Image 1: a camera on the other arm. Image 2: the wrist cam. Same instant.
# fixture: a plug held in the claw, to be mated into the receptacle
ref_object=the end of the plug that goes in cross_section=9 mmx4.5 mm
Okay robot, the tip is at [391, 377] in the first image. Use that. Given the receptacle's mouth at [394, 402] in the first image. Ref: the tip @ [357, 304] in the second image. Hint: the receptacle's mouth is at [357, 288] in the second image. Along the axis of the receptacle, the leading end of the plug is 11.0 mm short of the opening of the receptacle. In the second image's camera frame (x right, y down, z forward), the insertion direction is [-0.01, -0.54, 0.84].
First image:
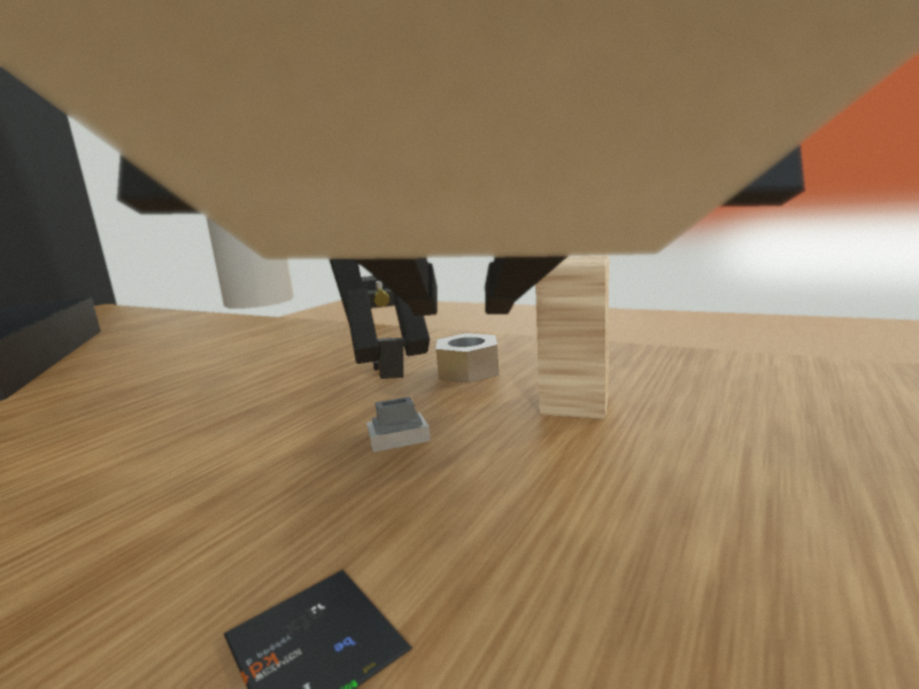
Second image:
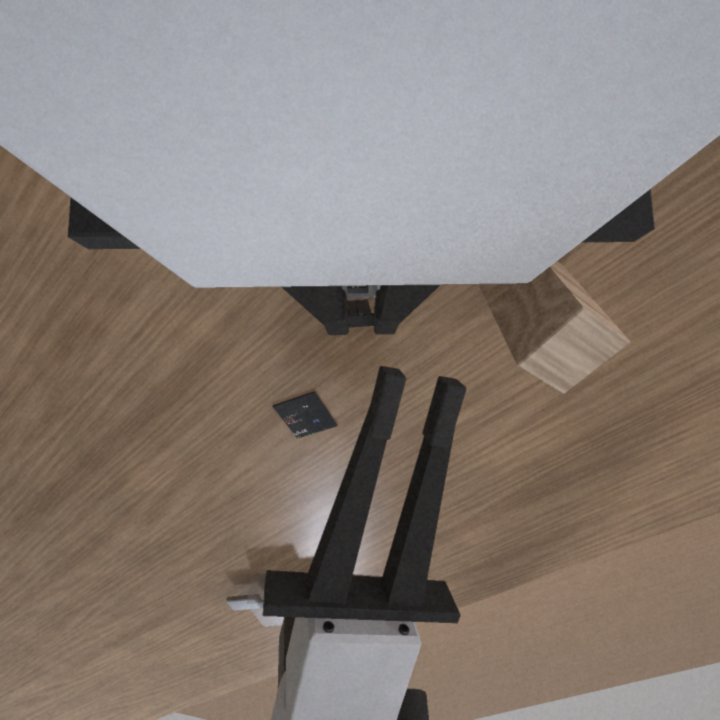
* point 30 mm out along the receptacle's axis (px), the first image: [384, 328]
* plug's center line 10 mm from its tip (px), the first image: [391, 351]
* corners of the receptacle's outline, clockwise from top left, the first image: [381, 402], [405, 398], [407, 401], [382, 406]
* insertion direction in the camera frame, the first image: [0.10, 0.98, 0.19]
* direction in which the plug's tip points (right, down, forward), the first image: [-0.01, 0.98, 0.19]
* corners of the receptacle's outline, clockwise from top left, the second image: [346, 282], [368, 282], [368, 293], [347, 293]
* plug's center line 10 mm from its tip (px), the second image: [360, 315]
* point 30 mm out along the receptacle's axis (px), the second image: [357, 318]
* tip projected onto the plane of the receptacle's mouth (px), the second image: [357, 293]
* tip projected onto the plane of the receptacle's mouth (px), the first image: [395, 404]
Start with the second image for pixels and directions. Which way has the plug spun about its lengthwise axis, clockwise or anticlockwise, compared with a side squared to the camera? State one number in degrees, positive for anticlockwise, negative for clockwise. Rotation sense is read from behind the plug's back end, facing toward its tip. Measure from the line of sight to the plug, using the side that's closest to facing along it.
-11
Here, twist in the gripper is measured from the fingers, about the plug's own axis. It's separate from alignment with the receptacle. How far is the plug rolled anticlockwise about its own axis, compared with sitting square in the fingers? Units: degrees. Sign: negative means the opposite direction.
0
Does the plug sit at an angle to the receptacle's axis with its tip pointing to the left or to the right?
left
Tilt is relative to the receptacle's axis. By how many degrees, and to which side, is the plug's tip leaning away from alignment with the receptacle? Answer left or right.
6 degrees, left
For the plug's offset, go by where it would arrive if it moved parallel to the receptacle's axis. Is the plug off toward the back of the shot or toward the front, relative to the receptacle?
Toward the back
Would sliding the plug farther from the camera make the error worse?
Yes
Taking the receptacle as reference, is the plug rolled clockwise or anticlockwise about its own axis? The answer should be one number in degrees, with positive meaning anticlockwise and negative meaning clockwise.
0
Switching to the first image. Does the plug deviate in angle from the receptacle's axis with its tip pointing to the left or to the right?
left
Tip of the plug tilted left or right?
Left
